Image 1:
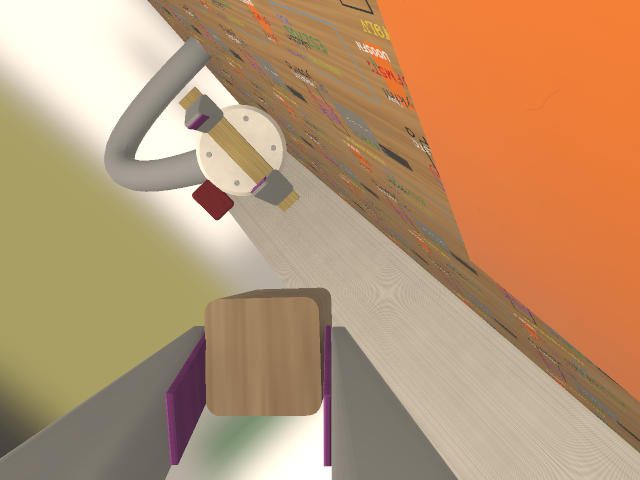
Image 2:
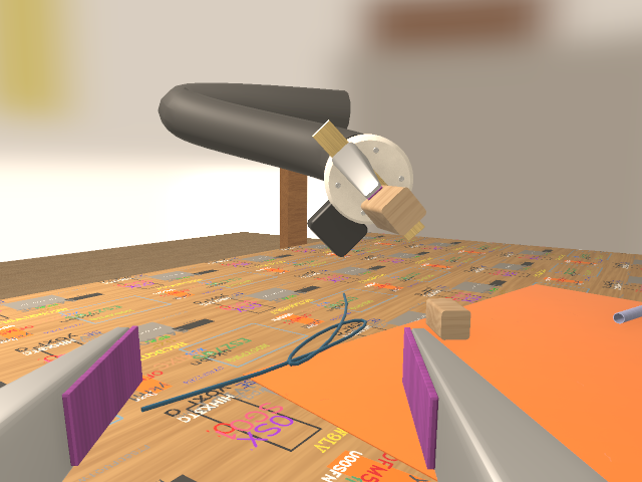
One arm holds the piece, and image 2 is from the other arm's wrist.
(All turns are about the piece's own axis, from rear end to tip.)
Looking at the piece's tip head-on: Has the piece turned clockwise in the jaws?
yes
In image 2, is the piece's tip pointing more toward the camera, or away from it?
toward
